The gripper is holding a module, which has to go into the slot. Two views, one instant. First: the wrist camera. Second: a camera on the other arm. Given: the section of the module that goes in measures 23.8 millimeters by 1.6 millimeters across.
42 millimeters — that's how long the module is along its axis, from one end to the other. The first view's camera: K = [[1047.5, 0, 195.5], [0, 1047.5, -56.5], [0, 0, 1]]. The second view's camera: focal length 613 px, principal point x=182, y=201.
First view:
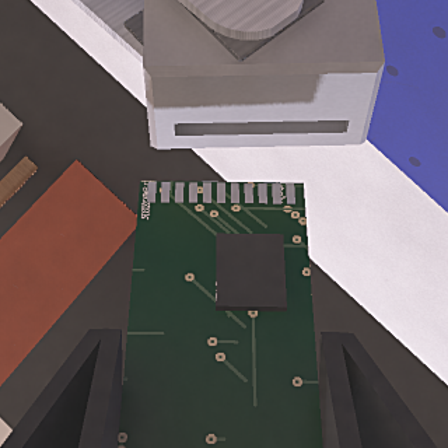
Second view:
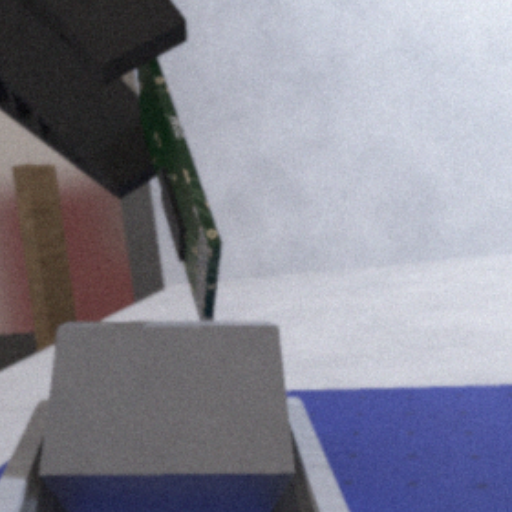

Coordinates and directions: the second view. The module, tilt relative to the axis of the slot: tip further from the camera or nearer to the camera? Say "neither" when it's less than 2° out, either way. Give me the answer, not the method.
Further
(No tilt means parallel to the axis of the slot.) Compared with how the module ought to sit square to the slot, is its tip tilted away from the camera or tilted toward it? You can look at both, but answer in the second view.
Away from the camera
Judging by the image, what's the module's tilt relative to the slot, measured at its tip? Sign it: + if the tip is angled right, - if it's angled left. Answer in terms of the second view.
14°
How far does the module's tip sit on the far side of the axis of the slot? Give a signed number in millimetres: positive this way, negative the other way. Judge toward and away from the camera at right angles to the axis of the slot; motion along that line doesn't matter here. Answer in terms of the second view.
-6
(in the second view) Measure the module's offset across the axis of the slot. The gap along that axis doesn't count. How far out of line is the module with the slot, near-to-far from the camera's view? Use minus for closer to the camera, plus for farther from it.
-6 mm
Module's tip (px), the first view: x=221, y=184
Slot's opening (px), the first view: x=261, y=128
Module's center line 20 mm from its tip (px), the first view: x=220, y=305
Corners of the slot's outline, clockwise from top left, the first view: x=174, y=123, x=349, y=120, x=346, y=132, x=174, y=136
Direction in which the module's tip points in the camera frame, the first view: [0.02, -0.61, 0.79]
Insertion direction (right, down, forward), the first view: [-0.02, -0.79, 0.62]
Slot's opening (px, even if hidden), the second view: x=206, y=374
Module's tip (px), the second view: x=211, y=292
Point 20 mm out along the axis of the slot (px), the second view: x=202, y=245
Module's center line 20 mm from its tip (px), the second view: x=174, y=174
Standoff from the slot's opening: 9 mm
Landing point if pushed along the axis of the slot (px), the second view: x=214, y=355
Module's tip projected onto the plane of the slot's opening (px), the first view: x=219, y=131
